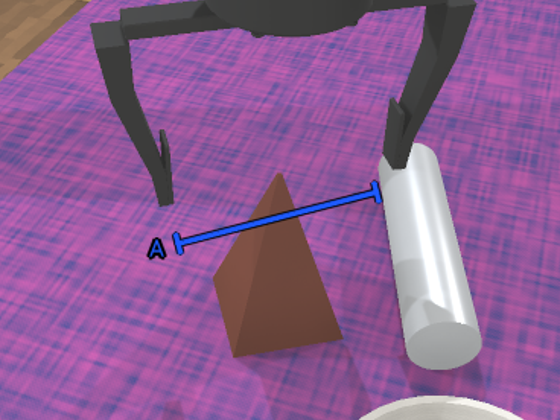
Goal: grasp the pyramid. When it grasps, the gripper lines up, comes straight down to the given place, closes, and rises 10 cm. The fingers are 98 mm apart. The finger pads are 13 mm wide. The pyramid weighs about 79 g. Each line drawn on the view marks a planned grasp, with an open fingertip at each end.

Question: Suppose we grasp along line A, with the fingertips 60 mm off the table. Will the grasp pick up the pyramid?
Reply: Yes
